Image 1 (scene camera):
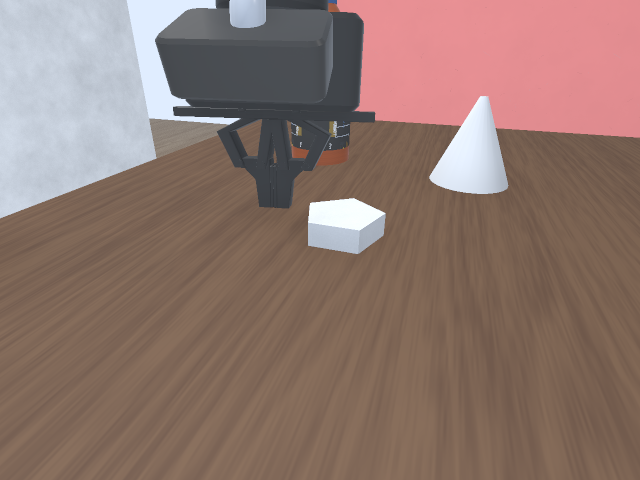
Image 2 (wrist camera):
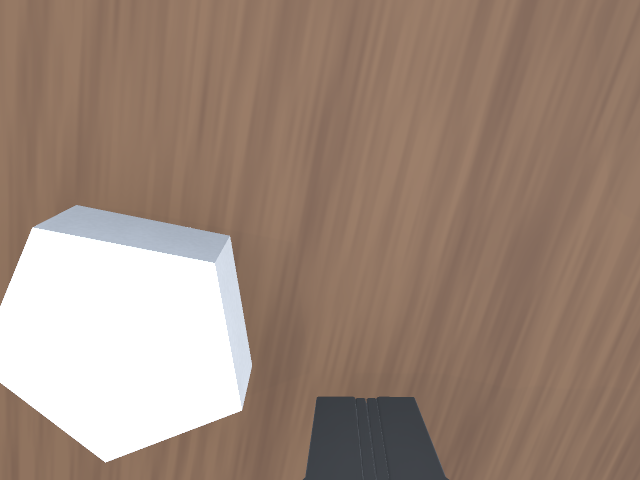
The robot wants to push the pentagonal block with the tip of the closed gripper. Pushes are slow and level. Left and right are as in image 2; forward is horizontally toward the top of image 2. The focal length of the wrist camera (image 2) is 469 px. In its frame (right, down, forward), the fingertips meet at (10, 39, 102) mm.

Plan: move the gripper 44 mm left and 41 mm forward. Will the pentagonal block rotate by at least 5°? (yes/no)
yes
